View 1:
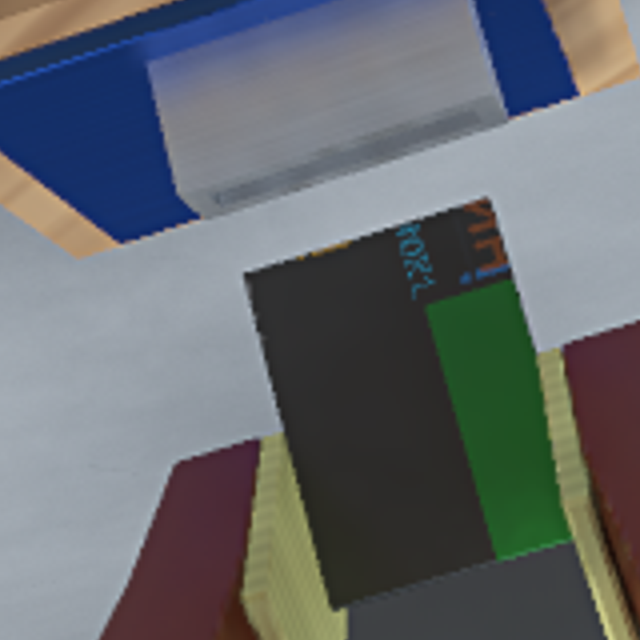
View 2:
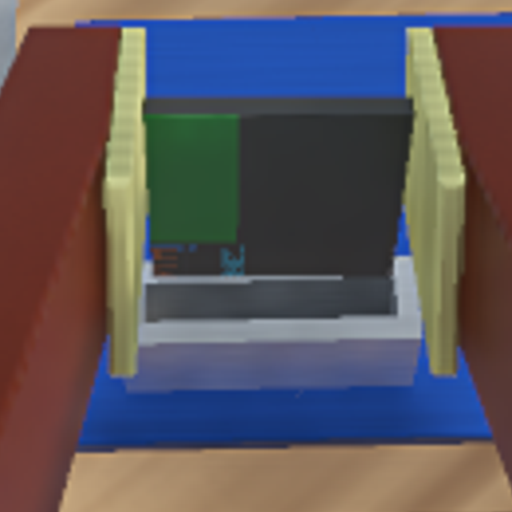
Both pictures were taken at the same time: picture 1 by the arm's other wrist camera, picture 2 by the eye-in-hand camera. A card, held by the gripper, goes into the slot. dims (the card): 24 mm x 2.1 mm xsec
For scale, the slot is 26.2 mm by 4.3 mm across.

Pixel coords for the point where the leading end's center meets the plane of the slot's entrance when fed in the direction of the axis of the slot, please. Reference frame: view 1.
(345, 158)

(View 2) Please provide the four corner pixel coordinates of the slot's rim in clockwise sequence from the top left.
(143, 282), (395, 277), (398, 316), (143, 322)

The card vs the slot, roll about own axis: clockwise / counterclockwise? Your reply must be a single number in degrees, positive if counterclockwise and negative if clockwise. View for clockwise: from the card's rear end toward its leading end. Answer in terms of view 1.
-1

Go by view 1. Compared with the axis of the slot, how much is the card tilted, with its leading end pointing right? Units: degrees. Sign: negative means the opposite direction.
-1

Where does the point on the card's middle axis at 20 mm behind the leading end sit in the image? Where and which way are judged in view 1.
(424, 444)

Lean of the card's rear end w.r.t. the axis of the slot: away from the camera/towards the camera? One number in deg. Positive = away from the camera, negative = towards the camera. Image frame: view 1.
3

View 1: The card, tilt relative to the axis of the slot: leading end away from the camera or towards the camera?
towards

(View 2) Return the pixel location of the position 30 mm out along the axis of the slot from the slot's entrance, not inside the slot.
(277, 172)

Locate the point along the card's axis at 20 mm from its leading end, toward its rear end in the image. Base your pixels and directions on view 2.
(275, 171)

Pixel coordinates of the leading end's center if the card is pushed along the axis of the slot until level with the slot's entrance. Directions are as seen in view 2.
(270, 299)

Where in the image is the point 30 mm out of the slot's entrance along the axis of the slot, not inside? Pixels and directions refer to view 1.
(427, 464)

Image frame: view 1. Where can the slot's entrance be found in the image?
(345, 159)

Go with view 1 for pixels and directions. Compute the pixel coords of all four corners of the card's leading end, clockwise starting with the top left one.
(241, 273), (488, 195), (491, 200), (247, 277)

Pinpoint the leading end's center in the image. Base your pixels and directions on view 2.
(272, 269)

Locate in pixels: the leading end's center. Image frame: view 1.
(366, 237)

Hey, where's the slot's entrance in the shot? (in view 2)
(270, 299)

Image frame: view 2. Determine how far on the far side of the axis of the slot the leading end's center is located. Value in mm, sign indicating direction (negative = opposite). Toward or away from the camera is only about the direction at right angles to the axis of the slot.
0.0
